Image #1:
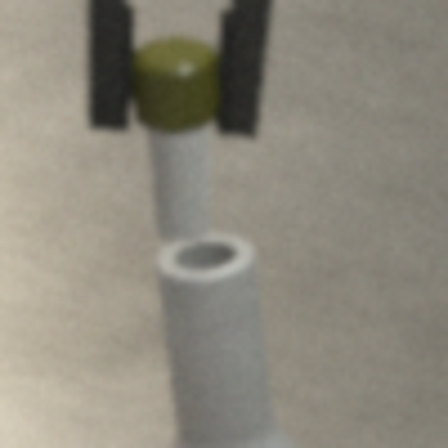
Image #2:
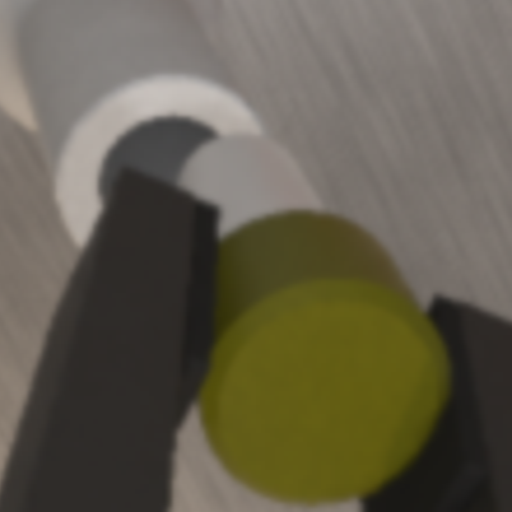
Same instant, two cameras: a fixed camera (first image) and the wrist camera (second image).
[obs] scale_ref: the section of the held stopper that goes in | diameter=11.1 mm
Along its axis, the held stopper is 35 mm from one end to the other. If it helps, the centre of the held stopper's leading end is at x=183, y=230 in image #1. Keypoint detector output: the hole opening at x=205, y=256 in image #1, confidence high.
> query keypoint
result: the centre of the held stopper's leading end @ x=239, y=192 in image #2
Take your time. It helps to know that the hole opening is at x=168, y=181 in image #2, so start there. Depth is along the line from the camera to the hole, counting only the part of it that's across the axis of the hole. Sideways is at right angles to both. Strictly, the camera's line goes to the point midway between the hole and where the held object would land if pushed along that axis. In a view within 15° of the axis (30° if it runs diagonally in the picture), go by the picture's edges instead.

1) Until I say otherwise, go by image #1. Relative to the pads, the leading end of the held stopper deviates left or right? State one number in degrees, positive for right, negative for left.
7
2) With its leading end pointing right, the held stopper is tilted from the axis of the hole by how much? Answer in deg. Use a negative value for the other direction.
-3
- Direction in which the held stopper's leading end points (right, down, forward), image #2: [-0.17, -0.37, 0.91]
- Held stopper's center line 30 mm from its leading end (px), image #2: x=312, y=362
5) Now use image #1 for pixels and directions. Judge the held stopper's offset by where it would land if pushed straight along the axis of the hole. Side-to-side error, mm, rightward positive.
-3 mm
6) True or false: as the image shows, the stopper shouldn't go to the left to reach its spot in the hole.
True
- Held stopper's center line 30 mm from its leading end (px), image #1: x=174, y=79
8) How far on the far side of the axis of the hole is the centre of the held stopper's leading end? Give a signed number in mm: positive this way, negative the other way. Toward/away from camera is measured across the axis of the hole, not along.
-3
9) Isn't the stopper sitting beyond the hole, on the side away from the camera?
No
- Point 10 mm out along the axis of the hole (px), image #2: x=189, y=229
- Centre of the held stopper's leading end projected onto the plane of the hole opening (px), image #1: x=187, y=266
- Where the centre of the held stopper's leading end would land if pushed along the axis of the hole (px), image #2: x=220, y=158
